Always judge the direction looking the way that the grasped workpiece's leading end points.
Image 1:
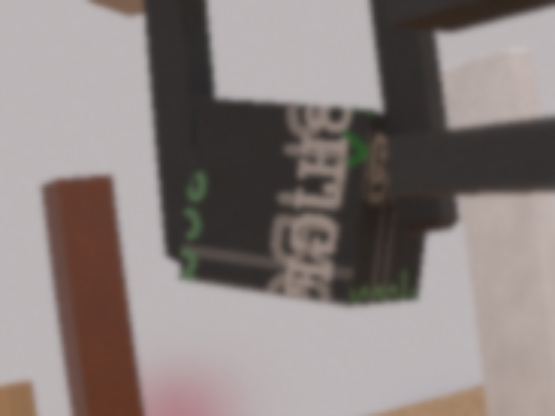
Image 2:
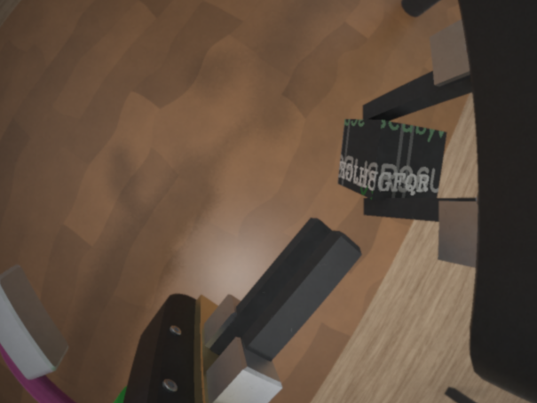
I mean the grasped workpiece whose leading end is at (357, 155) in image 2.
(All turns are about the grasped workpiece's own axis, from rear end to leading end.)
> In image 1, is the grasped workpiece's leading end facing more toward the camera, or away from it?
toward
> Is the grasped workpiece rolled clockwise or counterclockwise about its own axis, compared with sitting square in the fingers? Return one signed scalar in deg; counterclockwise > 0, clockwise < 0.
14
